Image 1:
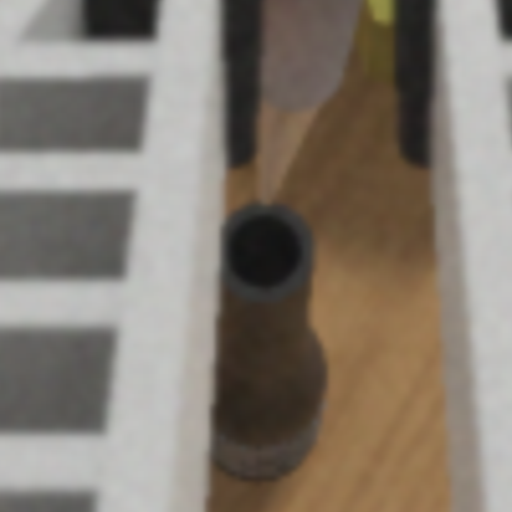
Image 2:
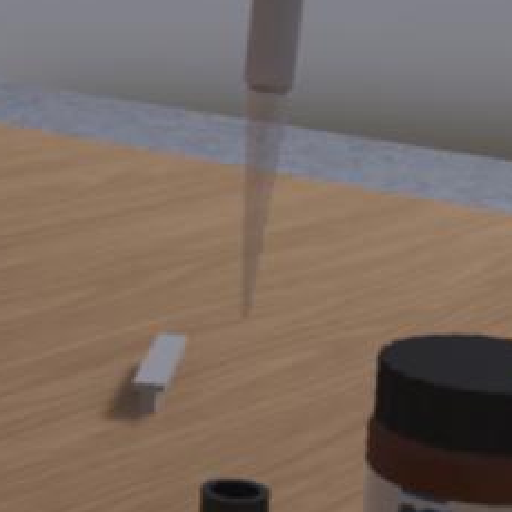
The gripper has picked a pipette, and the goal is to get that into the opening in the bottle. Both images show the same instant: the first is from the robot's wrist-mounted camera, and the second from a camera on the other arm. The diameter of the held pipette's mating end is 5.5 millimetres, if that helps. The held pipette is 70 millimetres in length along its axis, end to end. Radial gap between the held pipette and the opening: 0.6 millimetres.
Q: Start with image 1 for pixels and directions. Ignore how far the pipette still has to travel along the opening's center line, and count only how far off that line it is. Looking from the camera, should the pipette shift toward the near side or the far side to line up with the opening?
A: Far side
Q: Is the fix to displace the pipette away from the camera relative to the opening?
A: Yes
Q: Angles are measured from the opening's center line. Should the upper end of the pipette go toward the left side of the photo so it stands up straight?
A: Yes
